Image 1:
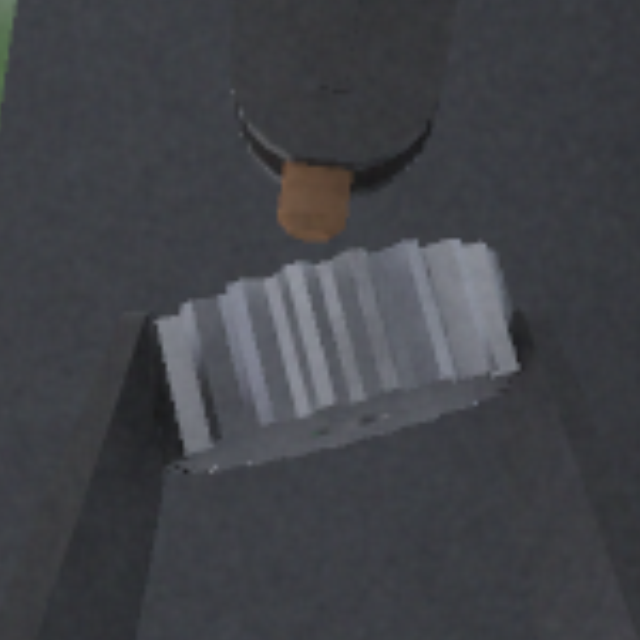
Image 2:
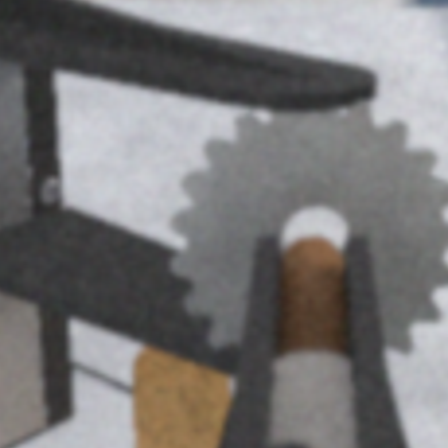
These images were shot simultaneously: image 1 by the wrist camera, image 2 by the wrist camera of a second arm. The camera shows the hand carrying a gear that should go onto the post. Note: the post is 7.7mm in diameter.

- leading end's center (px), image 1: [318, 303]
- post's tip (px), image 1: [309, 235]
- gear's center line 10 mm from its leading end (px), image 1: [341, 391]
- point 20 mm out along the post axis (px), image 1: [285, 414]
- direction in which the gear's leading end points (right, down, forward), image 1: [-0.25, -0.93, 0.25]
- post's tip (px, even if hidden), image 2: [312, 255]
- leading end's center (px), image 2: [316, 241]
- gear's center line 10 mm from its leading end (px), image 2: [315, 232]
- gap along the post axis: 7.4 mm
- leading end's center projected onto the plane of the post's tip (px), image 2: [316, 268]
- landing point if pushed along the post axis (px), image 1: [326, 239]

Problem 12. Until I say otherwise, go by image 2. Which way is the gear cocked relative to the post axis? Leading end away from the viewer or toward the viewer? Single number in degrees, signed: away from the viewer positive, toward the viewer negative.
-21

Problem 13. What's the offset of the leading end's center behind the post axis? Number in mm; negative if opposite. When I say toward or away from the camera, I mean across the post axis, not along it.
+2.0

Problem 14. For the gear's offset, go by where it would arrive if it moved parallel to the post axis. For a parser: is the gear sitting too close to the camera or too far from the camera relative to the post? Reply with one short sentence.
It is too far from the camera.
